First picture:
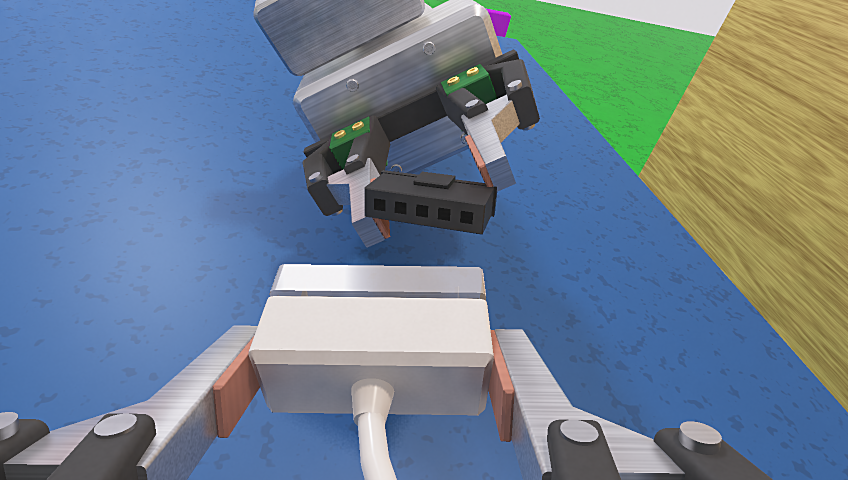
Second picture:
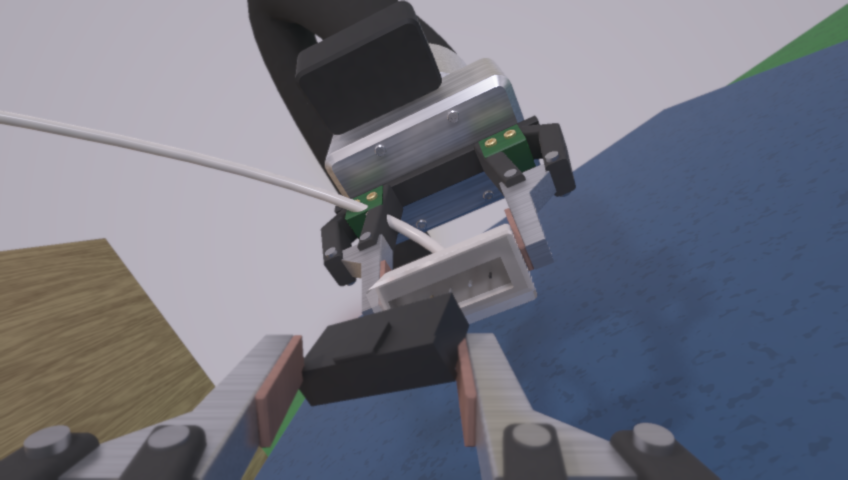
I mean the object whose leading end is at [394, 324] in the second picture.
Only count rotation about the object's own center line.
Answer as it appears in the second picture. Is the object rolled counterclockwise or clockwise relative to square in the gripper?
counterclockwise
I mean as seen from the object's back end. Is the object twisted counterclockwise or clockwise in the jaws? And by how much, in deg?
counterclockwise, 28°
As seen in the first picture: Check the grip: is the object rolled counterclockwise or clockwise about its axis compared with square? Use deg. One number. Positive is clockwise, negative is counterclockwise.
28
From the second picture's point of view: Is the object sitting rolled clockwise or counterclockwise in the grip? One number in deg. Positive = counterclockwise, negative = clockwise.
28
